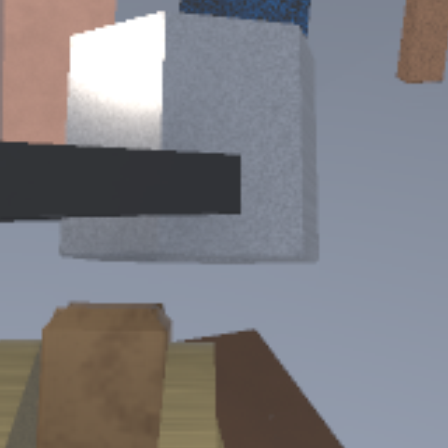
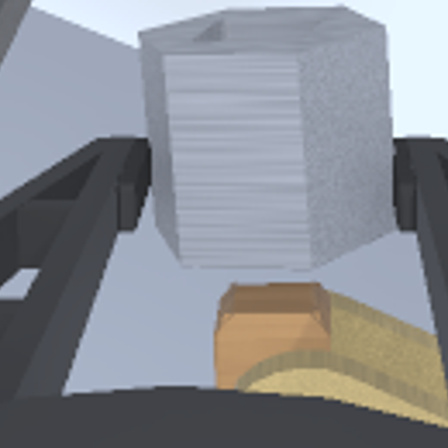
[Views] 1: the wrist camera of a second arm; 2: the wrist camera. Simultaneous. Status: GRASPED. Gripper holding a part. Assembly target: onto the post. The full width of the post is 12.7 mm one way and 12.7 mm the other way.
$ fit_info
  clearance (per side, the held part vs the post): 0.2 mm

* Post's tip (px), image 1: [111, 305]

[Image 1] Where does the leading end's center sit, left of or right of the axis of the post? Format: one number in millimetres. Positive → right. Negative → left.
9

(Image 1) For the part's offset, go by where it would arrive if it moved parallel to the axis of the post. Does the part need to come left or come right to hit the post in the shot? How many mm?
Left, 9 mm
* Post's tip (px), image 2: [273, 297]
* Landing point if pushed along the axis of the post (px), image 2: [275, 269]
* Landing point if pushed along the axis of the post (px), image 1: [193, 306]
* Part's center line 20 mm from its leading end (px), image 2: [262, 62]
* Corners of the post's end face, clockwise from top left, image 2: [229, 281], [320, 279], [320, 315], [223, 317]
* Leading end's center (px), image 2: [274, 229]
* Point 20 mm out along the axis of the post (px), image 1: [118, 120]
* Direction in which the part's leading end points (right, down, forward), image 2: [0.07, 0.98, 0.16]
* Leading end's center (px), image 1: [194, 260]

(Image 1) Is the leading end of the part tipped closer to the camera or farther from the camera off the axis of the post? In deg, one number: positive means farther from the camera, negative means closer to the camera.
-3

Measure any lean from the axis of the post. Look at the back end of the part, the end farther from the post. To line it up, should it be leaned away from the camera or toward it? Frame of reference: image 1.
Toward it

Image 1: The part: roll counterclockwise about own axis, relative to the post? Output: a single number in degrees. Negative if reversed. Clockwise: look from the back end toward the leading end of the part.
-12
